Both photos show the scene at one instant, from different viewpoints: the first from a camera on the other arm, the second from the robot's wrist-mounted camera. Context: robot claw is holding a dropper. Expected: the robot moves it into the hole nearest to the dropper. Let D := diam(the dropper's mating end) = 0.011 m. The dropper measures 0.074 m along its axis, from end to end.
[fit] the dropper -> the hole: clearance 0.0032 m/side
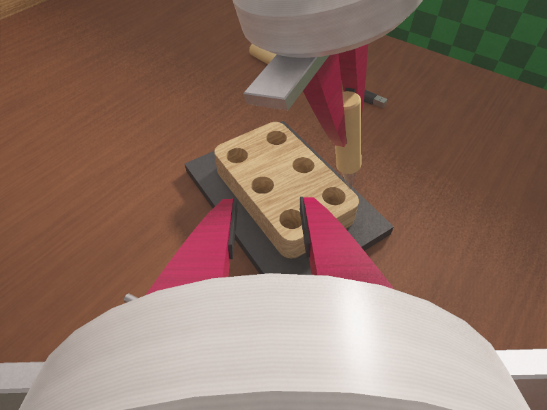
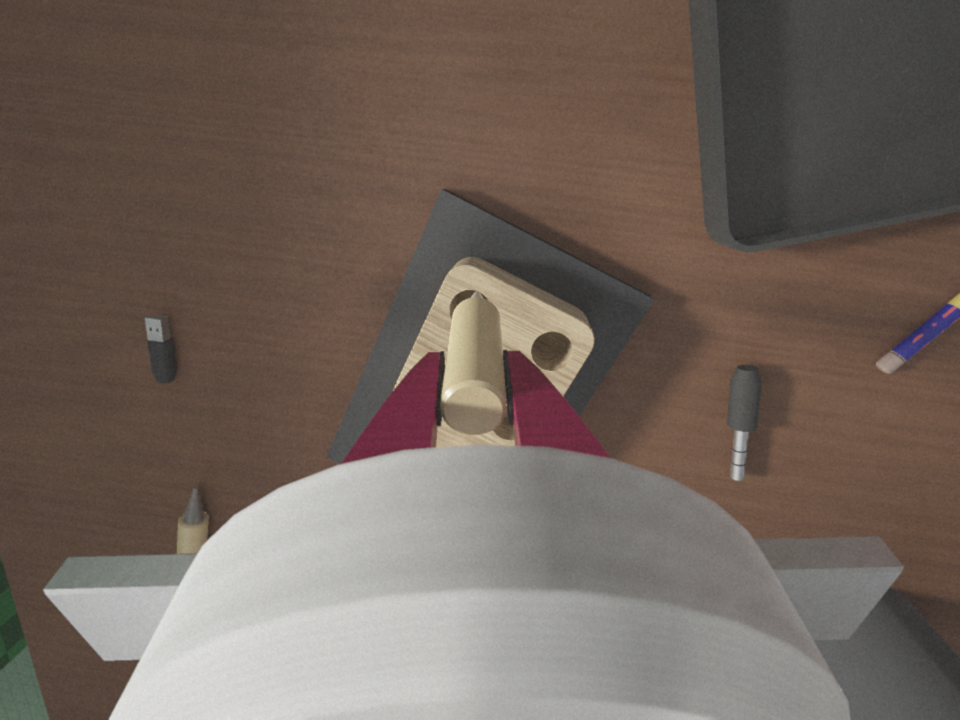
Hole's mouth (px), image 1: (333, 196)
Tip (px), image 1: (349, 188)
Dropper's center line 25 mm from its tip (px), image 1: (348, 162)
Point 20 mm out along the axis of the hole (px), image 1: (337, 177)
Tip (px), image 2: (477, 293)
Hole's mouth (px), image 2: (470, 310)
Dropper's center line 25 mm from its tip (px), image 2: (476, 322)
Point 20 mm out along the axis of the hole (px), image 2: (464, 324)
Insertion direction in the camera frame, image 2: [0.09, -0.34, 0.93]
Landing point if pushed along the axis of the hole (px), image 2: (481, 283)
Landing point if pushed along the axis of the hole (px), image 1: (345, 206)
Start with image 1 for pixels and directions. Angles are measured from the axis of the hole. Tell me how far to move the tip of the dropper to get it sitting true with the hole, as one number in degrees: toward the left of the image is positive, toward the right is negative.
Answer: 9.8°
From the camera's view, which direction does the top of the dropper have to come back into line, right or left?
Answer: Right
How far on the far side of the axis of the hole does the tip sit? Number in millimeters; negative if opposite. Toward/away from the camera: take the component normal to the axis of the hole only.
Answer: -8
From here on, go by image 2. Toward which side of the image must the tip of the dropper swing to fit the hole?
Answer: Right
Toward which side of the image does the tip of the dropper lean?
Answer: Left
